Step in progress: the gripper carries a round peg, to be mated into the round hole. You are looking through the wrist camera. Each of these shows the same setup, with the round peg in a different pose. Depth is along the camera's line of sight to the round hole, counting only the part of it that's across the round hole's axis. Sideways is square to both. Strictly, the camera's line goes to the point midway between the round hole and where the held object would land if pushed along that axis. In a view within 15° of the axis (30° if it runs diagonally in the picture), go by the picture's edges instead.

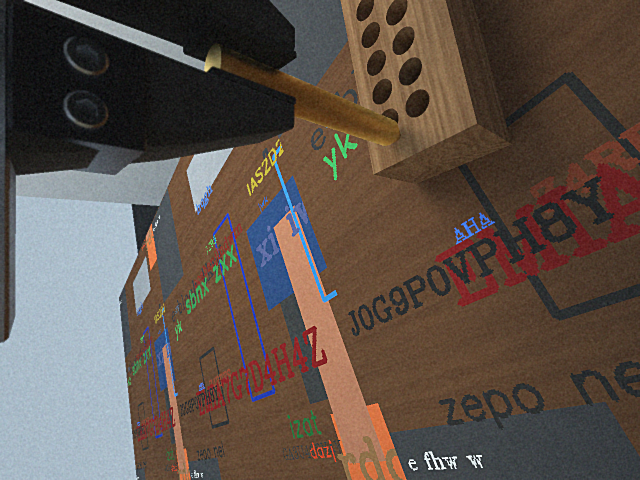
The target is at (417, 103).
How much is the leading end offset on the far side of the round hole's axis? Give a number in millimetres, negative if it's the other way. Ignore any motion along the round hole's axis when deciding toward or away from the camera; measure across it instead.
+2
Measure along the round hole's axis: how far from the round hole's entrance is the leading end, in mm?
0 mm

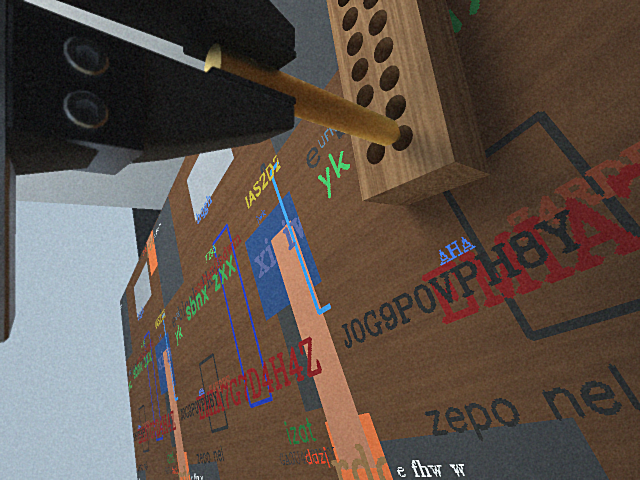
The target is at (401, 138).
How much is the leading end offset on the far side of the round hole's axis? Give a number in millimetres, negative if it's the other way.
0
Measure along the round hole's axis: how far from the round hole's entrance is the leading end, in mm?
4 mm

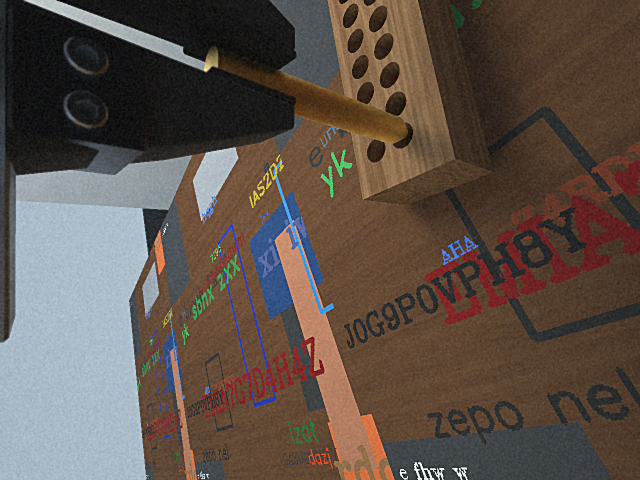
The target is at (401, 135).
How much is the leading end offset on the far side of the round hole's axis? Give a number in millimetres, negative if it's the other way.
-2
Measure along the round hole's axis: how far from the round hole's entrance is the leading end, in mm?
2 mm
